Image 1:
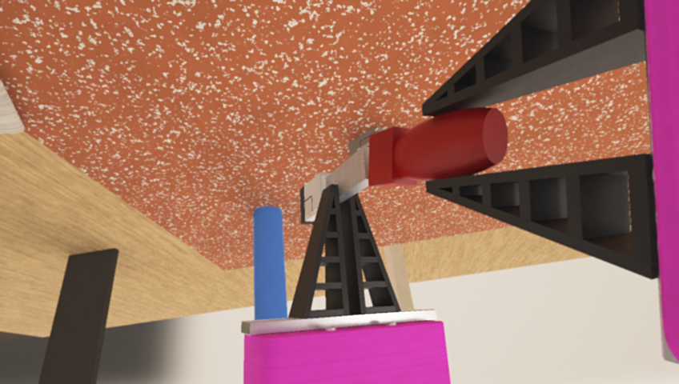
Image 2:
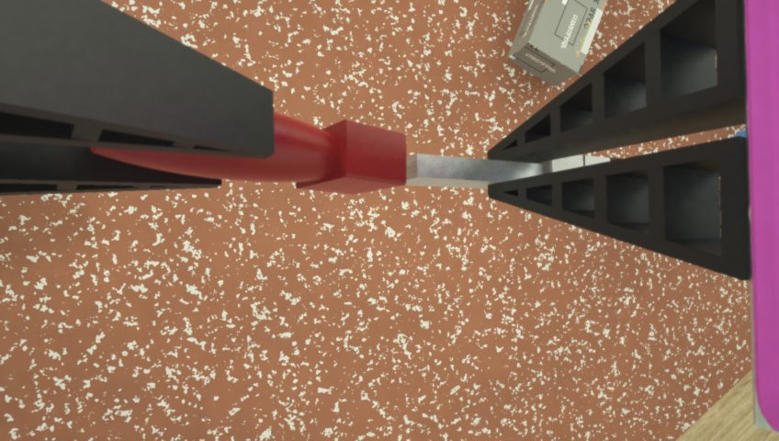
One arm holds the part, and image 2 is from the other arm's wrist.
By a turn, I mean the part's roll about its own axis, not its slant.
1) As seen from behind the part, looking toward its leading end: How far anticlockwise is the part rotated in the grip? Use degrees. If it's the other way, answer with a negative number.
-5
